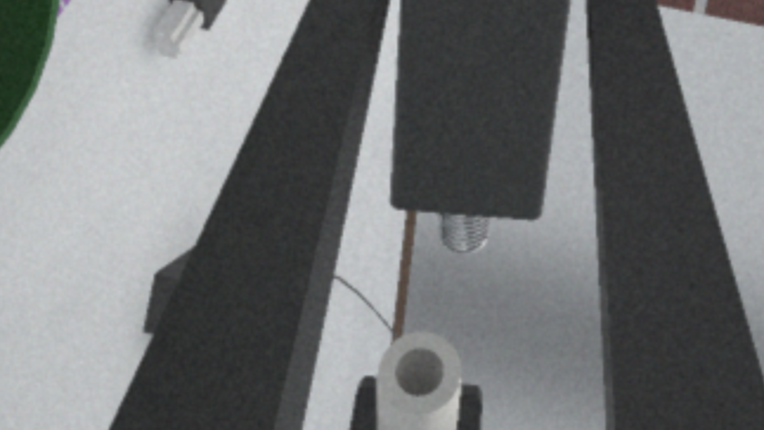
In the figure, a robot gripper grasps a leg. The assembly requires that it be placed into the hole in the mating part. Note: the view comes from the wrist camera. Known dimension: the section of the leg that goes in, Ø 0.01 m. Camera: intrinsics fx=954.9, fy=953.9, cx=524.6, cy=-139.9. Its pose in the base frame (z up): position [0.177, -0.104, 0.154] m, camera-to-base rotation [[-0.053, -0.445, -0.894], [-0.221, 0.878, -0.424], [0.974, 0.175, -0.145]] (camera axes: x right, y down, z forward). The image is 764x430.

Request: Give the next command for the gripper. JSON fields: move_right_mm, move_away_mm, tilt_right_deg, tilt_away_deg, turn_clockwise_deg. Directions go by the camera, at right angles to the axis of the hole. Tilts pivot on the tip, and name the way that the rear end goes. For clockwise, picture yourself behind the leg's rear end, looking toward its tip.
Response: {"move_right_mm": -7.2, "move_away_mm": -1.1, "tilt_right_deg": -1, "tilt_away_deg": 0, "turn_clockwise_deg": 0}

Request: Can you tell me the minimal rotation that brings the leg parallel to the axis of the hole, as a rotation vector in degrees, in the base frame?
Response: [0, 0, 0]

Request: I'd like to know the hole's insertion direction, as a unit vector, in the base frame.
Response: [-0.85, 0.52, -0.01]

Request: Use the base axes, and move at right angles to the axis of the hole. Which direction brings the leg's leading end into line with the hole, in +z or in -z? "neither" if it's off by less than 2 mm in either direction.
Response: -z
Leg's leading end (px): [463, 233]
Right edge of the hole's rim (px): [444, 372]
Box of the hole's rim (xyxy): [395, 348, 444, 396]
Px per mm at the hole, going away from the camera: 4.6
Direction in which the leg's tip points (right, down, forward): [-0.09, 0.83, 0.54]
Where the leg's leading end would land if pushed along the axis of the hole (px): [452, 367]
